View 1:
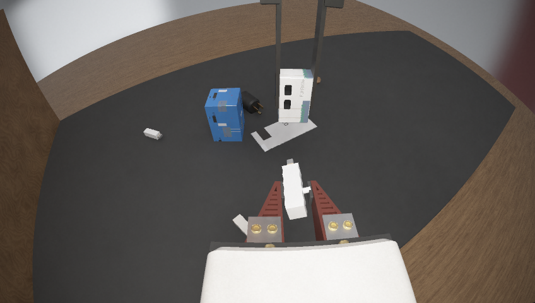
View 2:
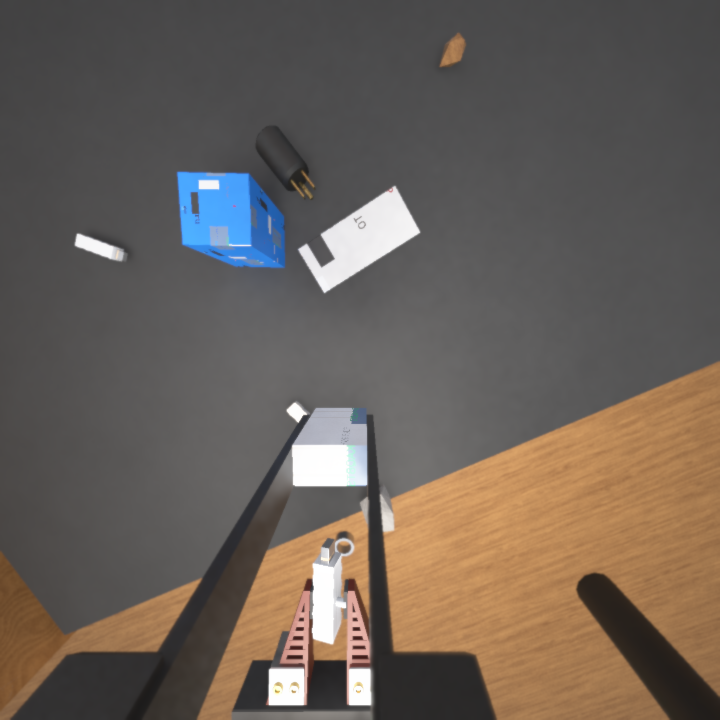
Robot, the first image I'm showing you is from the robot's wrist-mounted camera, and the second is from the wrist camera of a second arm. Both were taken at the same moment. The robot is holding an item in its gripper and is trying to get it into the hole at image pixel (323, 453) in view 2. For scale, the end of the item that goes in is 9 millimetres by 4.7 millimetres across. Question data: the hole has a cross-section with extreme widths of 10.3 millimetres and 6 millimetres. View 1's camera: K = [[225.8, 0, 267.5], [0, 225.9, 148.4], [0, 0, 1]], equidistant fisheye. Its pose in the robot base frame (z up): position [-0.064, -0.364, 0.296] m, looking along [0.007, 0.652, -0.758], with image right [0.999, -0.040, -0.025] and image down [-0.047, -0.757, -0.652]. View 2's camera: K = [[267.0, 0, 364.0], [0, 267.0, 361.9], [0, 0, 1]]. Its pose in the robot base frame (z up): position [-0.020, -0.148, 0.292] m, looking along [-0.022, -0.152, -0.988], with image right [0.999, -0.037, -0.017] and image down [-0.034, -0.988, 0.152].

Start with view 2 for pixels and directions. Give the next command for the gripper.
Tilt the item's rear end 10° further from the camera, pivoting on its tip. Turn it 16° clockwise, as seen from its rear end. Shift the item 1.4 mm to the left and 11.6 mm nearer to the camera. Then push it straight in.
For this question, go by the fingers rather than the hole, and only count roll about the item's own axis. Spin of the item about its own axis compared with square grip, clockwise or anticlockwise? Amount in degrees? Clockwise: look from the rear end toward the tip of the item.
Can't tell exactly from this view: probably between 12° anticlockwise and 40° anticlockwise. A closer look or another angle would help.
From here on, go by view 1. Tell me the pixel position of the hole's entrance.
[287, 104]
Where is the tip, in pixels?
[290, 163]
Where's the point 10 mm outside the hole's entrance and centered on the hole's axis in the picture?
[288, 111]
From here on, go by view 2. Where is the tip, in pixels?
[328, 542]
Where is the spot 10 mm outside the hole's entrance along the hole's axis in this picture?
[324, 473]
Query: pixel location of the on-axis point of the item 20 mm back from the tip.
[327, 581]
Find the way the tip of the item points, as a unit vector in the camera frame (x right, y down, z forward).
[0.00, -1.00, 0.07]
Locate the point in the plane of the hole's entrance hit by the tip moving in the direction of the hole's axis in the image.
[326, 443]
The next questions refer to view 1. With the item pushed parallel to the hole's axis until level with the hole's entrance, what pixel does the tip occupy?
[286, 115]
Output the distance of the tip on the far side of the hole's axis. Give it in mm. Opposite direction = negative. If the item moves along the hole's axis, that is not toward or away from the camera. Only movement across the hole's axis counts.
11.5
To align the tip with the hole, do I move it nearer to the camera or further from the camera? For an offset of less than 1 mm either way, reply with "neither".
nearer
